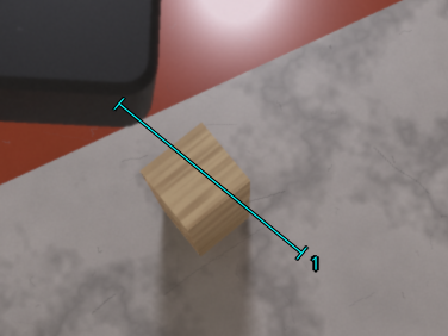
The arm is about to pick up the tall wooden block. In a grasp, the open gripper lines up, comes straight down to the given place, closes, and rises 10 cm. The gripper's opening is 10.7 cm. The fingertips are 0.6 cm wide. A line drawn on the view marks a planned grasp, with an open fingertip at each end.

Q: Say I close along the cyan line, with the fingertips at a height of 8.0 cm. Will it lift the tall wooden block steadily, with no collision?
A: Yes
